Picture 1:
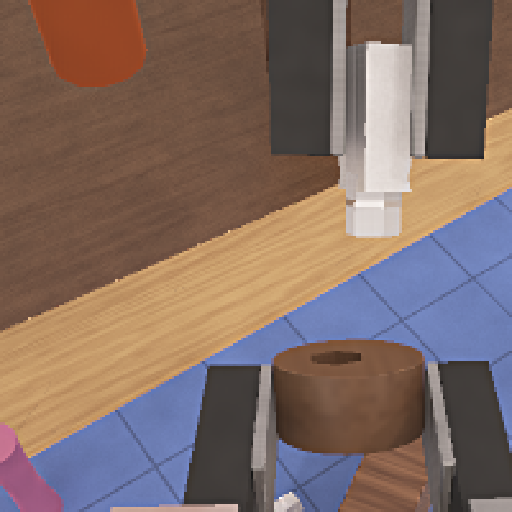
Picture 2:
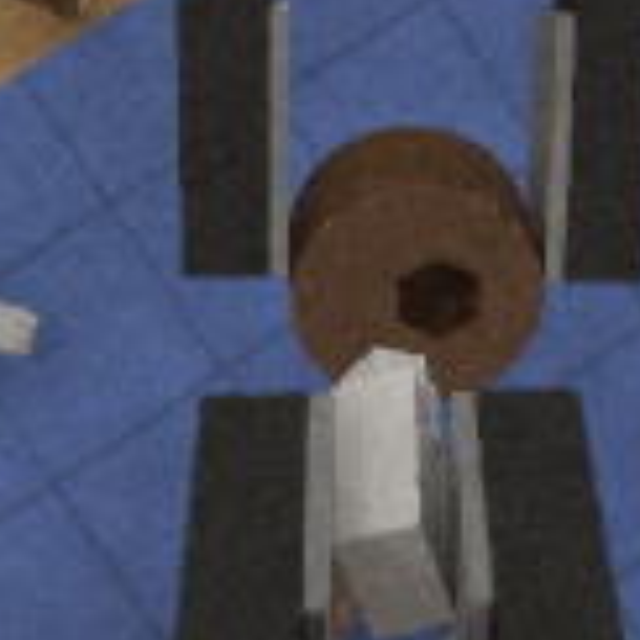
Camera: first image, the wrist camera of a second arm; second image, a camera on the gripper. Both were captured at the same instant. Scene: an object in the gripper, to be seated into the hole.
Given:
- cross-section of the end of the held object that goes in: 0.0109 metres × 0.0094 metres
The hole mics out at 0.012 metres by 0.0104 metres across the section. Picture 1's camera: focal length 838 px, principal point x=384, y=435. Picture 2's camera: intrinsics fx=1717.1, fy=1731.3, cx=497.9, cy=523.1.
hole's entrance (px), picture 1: x=336, y=357
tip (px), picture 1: x=372, y=234
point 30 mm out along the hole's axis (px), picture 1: x=330, y=209
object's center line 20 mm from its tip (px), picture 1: x=374, y=124
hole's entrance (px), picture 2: x=439, y=299
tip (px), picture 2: x=389, y=384
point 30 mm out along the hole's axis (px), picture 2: x=461, y=443
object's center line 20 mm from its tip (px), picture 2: x=393, y=498
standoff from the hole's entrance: 25.6 mm
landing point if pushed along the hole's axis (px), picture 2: x=376, y=264
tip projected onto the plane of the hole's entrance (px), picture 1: x=375, y=362
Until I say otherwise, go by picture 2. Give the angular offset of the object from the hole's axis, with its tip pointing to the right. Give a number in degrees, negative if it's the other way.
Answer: 2.4
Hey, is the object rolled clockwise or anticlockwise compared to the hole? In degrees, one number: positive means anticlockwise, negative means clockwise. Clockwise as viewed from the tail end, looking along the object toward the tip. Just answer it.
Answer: 16.8
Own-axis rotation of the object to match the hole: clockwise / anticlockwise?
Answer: clockwise
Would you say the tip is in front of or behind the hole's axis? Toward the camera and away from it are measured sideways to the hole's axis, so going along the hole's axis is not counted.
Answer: in front
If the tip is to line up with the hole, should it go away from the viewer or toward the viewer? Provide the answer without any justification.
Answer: away
